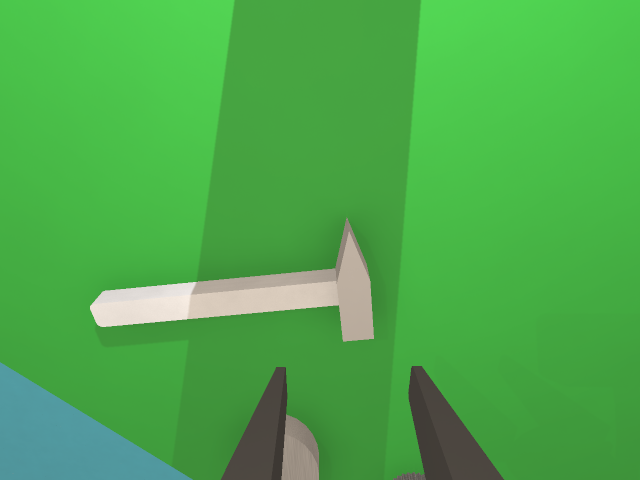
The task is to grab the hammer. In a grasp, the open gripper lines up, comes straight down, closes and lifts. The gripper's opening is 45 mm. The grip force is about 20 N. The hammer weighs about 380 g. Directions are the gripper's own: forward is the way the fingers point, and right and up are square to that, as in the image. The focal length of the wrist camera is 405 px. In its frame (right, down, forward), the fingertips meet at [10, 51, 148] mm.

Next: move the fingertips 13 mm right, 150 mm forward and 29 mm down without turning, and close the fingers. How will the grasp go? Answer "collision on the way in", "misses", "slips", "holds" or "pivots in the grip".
holds
